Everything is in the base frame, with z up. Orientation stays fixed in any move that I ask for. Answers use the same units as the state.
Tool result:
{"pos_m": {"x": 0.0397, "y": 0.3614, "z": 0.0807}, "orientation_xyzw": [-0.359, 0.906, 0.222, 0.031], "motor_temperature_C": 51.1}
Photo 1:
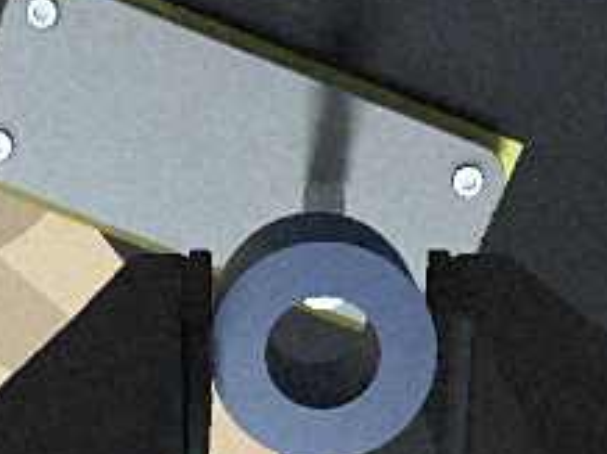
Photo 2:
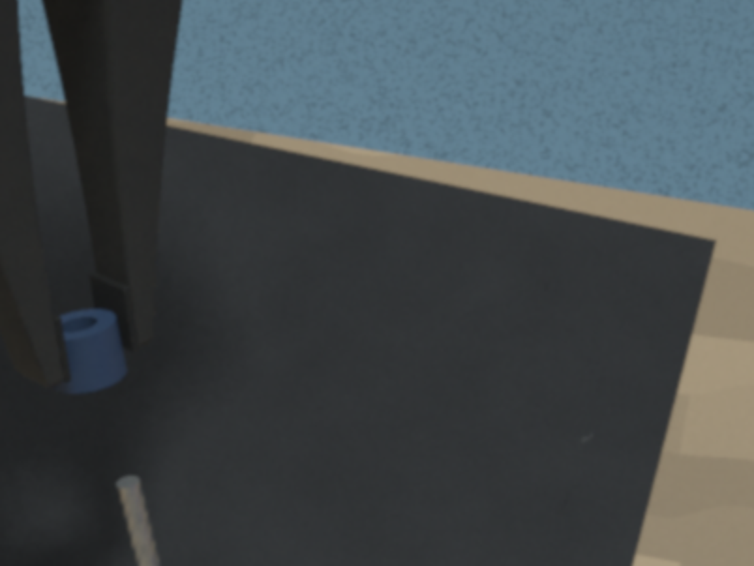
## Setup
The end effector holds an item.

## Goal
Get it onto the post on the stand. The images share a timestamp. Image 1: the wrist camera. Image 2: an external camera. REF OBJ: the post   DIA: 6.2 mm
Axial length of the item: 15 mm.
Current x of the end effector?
0.0397

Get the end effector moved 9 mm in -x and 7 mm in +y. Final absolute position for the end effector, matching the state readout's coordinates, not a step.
{"x": 0.0307, "y": 0.3684, "z": 0.0807}
